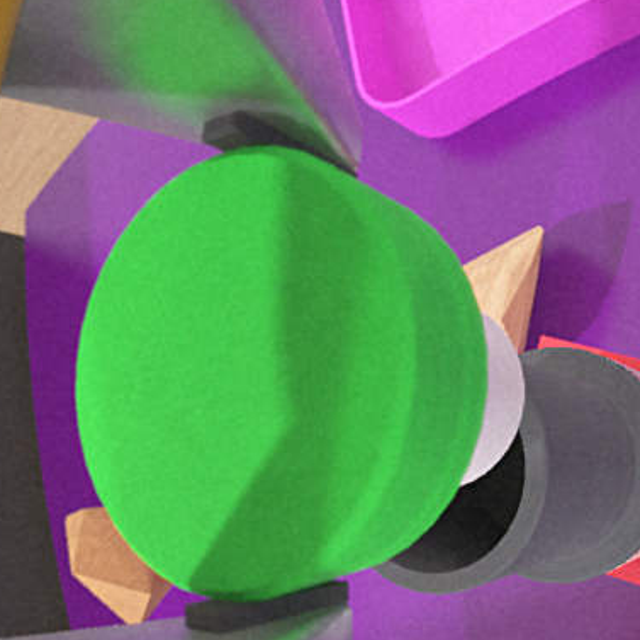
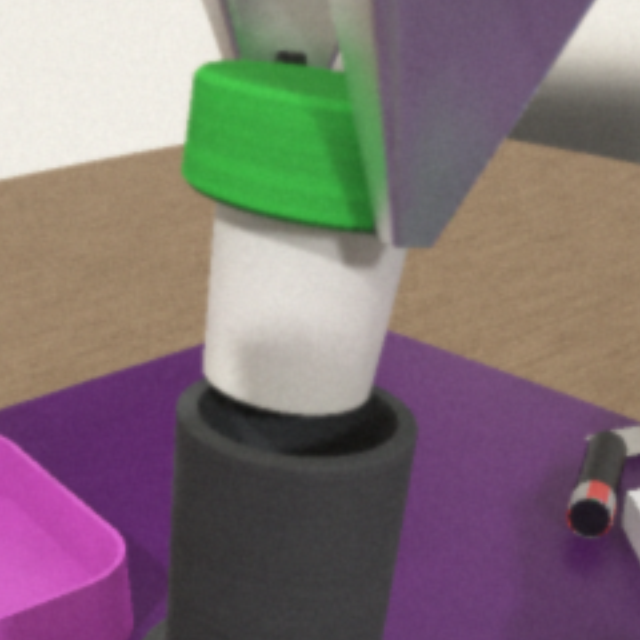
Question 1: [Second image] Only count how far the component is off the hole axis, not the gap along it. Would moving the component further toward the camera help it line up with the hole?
Yes

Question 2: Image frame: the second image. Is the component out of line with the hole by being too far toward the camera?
No

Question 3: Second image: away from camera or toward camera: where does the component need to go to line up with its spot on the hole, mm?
toward camera, 9.2 mm

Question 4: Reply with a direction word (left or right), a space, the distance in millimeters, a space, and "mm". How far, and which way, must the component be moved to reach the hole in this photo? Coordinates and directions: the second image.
right 2.0 mm

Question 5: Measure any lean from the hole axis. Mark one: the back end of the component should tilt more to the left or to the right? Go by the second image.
left
